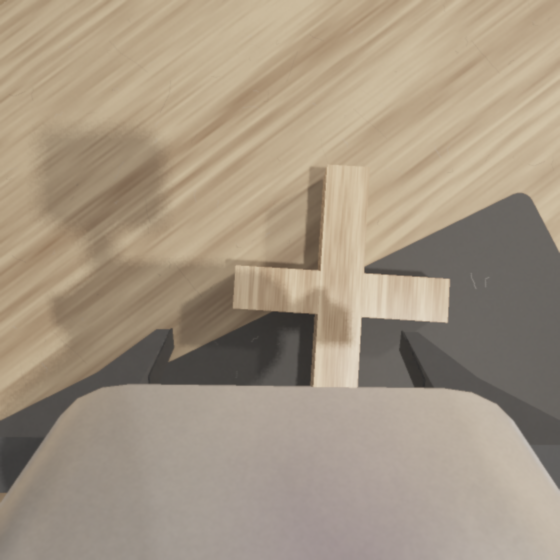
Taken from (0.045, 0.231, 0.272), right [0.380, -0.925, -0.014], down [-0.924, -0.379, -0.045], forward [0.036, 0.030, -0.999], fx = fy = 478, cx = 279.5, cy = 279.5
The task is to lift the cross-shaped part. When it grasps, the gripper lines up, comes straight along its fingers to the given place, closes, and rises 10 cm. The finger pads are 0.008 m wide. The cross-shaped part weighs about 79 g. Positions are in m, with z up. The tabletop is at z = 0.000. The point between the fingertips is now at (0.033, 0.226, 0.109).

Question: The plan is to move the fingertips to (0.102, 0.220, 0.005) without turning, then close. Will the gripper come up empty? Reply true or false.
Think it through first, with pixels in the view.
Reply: Open fingertips: (273, 214) and (411, 215)
Their height above the table: 0.005 m
Way in: clear.
The fingers overlap it by 0.027 m from their tips.
Width at the pads: 0.022 m
Once gripped, the pads press on it head-on.
Weight: about 79 g
Center of mass: (338, 294)
The pads can hold that.
Answer: false

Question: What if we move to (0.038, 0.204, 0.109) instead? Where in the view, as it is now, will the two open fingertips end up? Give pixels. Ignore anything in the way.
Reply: (237, 347) and (465, 350)

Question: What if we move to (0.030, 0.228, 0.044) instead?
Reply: (200, 330) and (362, 332)

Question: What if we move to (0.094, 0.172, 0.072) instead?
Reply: (368, 243) and (553, 245)

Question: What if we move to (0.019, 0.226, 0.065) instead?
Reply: (185, 360) and (363, 362)

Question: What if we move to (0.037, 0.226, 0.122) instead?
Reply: (168, 328) and (415, 330)

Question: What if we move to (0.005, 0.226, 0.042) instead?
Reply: (184, 380) and (345, 382)

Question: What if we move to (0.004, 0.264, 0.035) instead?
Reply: (115, 351) and (271, 353)
